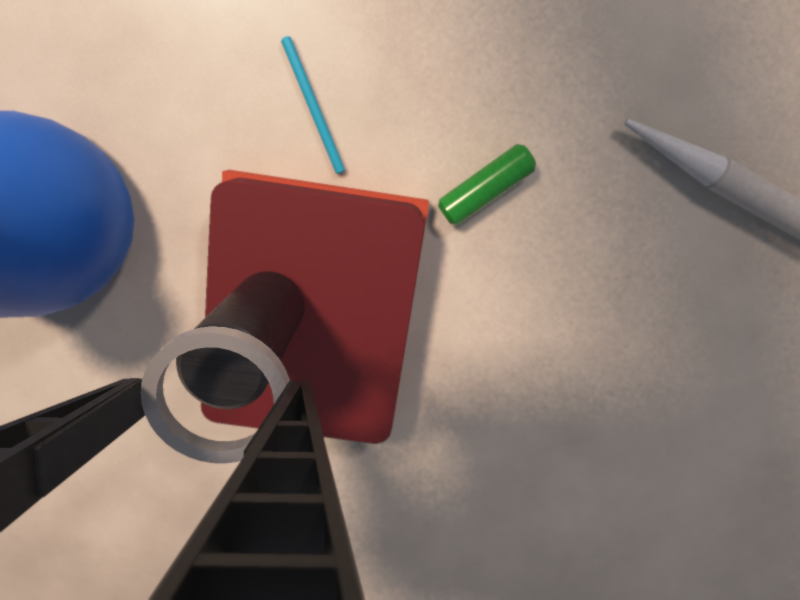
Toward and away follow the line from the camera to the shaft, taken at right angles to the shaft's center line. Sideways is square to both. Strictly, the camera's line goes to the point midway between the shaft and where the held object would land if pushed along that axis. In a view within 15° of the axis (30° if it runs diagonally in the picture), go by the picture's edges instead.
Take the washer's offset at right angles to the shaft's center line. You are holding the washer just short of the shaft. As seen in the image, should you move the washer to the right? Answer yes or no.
No
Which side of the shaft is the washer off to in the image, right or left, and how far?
Right, 3 mm
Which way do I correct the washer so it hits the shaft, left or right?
left
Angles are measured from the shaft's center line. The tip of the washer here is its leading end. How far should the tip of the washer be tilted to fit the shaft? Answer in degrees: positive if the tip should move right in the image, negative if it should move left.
+2°
